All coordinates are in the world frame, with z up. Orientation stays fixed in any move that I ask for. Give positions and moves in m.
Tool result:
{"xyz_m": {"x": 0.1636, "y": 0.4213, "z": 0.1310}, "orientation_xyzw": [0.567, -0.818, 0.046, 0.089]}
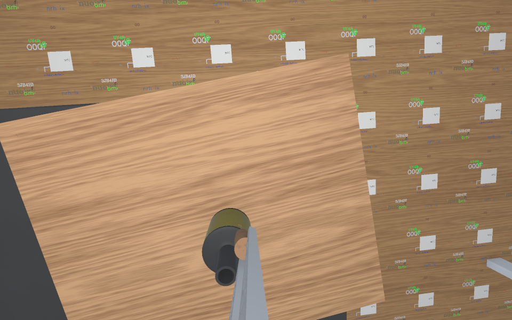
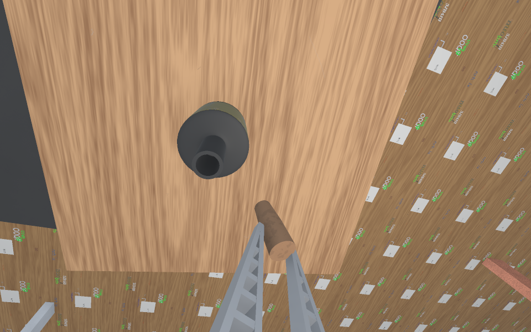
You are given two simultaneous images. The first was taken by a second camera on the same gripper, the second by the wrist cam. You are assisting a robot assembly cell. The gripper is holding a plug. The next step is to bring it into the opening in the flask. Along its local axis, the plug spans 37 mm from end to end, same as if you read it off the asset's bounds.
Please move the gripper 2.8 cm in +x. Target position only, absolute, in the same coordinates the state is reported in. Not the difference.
{"x": 0.1916, "y": 0.4213, "z": 0.1310}
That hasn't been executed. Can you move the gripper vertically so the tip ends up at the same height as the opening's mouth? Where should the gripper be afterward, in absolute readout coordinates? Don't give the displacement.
{"x": 0.1636, "y": 0.4213, "z": 0.1238}
